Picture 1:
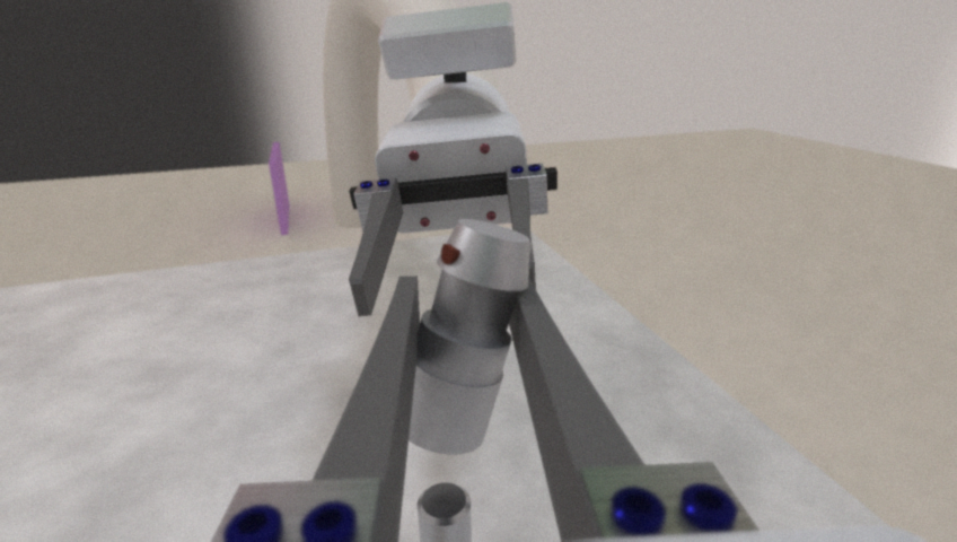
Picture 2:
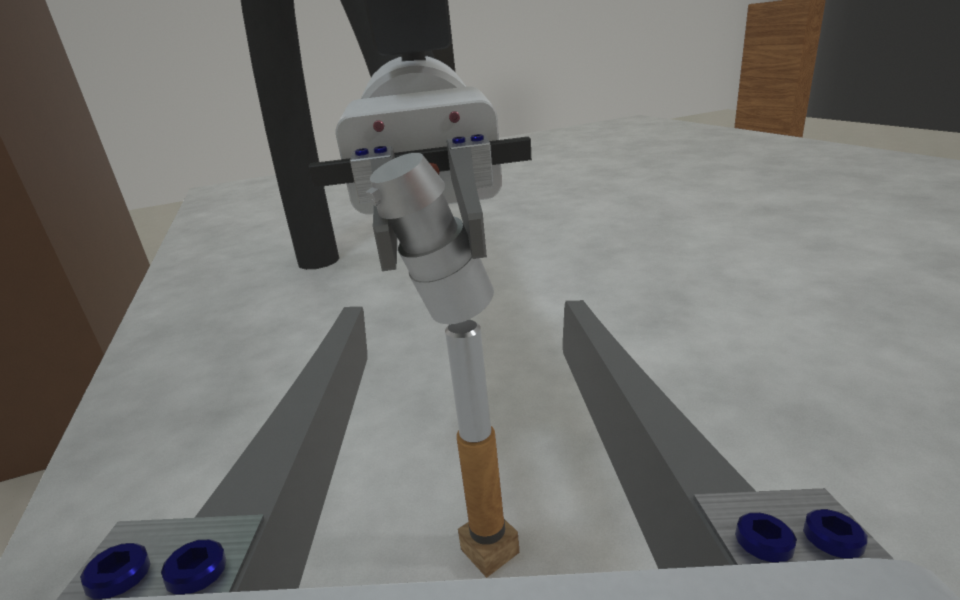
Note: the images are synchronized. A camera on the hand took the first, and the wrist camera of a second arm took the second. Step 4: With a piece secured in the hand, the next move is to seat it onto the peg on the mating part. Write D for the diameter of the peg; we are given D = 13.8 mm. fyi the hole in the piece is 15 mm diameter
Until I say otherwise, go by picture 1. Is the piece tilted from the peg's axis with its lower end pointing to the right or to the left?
left

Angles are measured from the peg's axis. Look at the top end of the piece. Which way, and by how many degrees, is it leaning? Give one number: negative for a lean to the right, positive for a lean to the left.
-17°

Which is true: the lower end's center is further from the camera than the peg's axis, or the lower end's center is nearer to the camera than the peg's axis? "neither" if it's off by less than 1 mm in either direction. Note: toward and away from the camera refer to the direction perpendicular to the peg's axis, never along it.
further

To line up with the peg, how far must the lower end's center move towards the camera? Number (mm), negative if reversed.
9.9

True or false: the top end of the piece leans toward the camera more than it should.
False

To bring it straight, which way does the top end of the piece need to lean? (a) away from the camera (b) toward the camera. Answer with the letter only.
b
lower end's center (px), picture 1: [439, 425]
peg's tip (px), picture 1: [443, 499]
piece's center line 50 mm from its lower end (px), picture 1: [490, 244]
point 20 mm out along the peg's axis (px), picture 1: [440, 438]
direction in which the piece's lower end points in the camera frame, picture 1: [-0.26, 0.93, 0.25]
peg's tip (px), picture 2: [462, 326]
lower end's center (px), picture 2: [462, 301]
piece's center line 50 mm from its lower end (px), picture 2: [401, 177]
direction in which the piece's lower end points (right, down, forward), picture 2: [0.35, 0.75, 0.56]
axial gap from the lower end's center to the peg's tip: 15.4 mm
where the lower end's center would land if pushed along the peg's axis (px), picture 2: [466, 338]
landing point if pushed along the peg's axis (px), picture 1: [441, 470]

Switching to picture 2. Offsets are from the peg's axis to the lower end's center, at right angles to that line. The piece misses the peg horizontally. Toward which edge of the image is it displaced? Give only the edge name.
right

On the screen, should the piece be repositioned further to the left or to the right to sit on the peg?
It should be repositioned further to the left.
